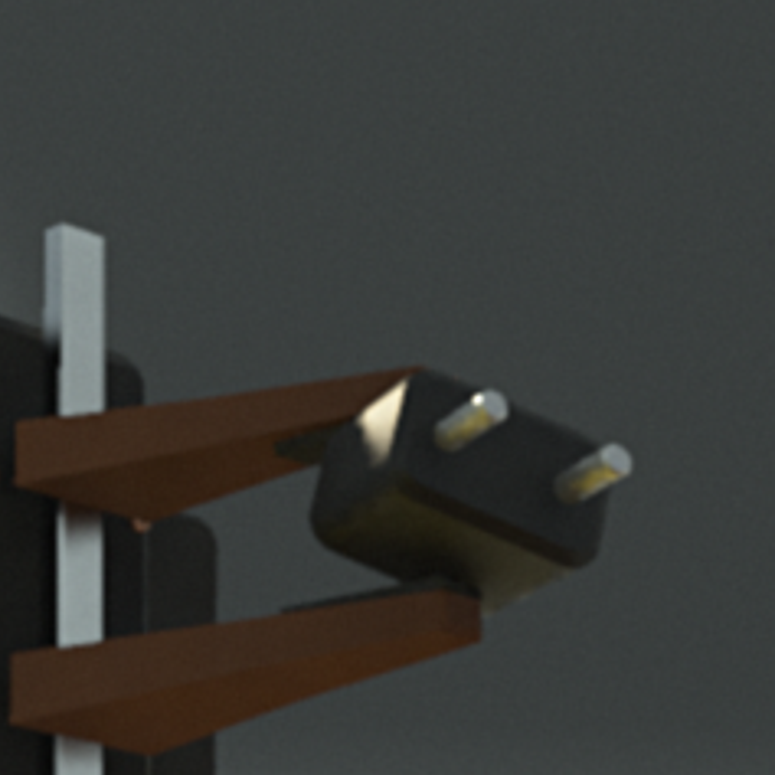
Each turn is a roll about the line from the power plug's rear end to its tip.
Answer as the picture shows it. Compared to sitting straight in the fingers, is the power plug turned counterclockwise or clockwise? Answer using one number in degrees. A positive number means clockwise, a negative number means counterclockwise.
17
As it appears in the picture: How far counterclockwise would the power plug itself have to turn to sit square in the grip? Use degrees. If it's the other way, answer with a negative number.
17
